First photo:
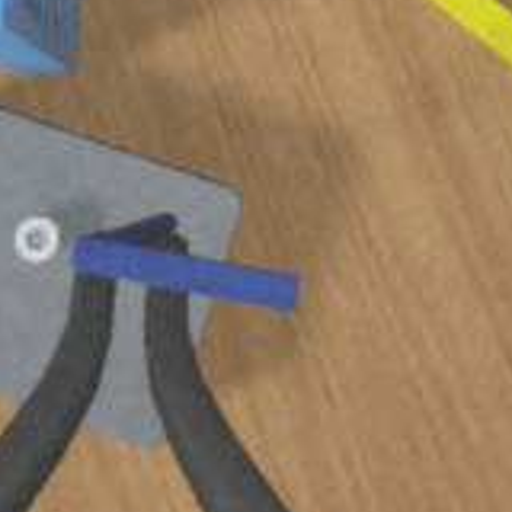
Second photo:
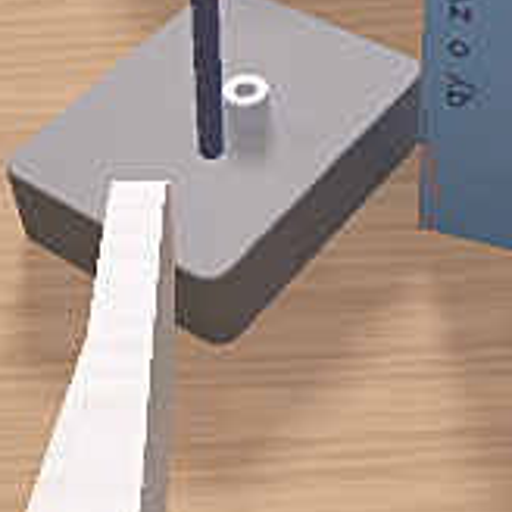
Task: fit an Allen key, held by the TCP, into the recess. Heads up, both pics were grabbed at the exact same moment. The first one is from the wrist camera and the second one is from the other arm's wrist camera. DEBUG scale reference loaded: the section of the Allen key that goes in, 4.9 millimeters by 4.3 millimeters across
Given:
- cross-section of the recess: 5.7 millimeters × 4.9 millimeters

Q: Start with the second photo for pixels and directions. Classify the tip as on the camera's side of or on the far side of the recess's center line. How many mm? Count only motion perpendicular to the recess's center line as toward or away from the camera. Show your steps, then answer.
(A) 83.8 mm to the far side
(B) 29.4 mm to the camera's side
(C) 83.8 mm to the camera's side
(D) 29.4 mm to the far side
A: Tip at (211, 152), recess at (245, 89)
Gap along the axis ≈ 10.5 mm
Pushed straight in, it lands at (216, 190)
Its miss has a component of 96.3 px towards the camera
Scale that way ≈ 3.28 px/mm
Offset = 96.3 / 3.28 = 29.4 mm
So: B
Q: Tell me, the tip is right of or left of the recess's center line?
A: Left
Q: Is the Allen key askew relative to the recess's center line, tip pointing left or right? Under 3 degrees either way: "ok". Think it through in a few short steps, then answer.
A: Tip at (211, 152)
30 mm back along its center line: (205, 23)
If it were straight, that would be at (194, 32)
The difference has a component of 11.7 px right
At about 5.6 px/mm, that's 11.7 / 5.6 = 2.1 mm
Its tail end leans asin(2.1 / 30) = 4° that way, so its tip points left
So: Left
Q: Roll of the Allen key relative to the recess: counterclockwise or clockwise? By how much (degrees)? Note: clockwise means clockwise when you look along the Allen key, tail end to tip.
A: Can't tell exactly from this view: somewhere between 7 degrees clockwise and 27 degrees counterclockwise. A closer look or another angle would help.
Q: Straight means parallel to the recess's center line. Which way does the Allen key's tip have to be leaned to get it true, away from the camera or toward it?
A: Away
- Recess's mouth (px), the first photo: (36, 239)
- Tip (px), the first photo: (168, 223)
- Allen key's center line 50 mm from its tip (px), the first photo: (129, 240)
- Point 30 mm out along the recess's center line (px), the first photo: (9, 255)
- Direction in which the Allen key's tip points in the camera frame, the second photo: [0.01, 0.71, 0.70]
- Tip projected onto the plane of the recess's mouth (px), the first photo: (169, 219)
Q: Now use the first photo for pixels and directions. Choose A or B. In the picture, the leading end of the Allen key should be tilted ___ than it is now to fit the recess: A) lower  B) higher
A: B
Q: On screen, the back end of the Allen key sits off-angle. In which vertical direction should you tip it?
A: Down
